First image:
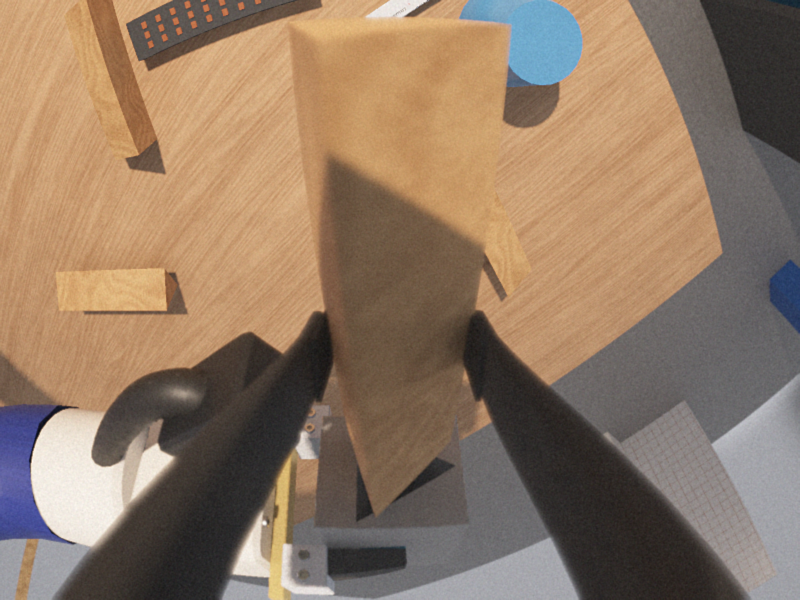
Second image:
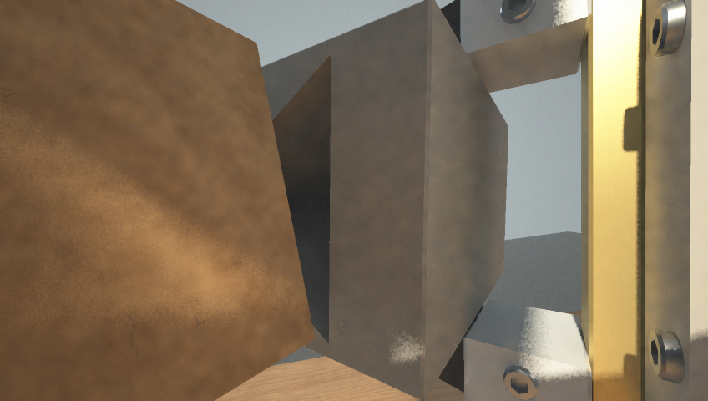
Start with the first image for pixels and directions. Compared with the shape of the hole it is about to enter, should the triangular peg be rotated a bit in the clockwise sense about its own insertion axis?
Yes
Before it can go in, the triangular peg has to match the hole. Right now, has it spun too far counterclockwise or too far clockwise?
counterclockwise
